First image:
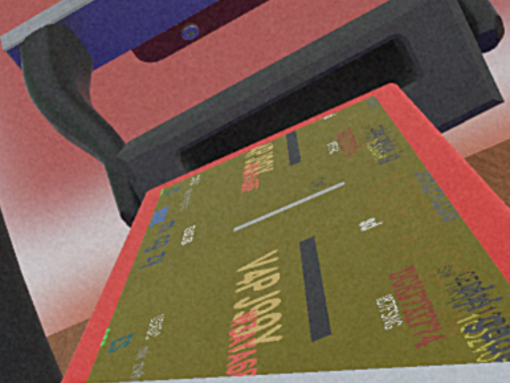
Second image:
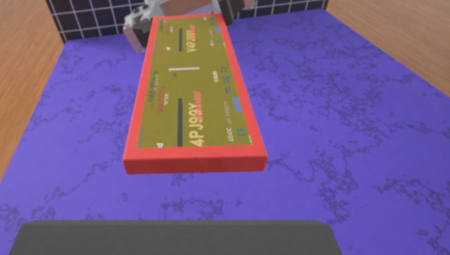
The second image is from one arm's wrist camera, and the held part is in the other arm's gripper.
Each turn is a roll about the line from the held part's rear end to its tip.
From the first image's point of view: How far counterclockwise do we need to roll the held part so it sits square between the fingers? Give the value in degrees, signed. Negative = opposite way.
-20
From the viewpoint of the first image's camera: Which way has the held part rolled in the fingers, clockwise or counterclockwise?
Counterclockwise
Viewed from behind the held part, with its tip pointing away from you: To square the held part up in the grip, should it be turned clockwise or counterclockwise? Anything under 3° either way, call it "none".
Clockwise
